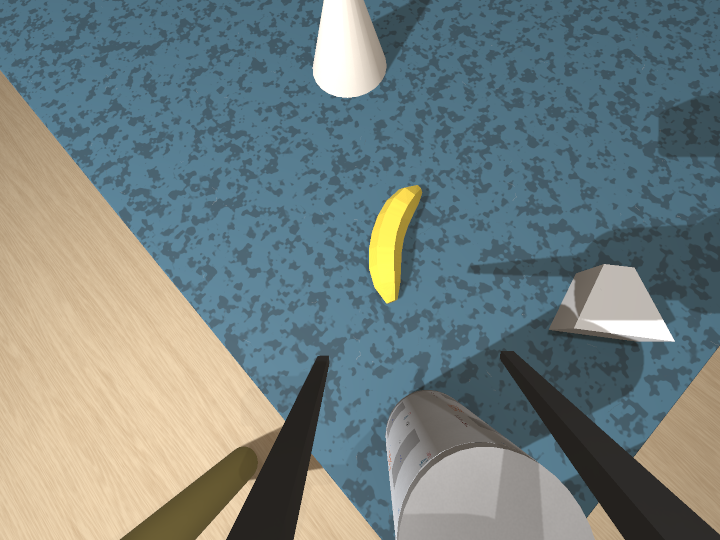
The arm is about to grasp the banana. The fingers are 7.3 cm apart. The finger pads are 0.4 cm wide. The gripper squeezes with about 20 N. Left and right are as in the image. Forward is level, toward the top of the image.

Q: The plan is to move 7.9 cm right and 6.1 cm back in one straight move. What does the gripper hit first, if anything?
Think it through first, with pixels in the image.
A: Path of the gripper's tip: (413, 356) to (637, 529)
Height above the table: 11.0 cm to 11.0 cm
After 4.7 cm, a finger hits the can at (425, 474).
Answer: The can
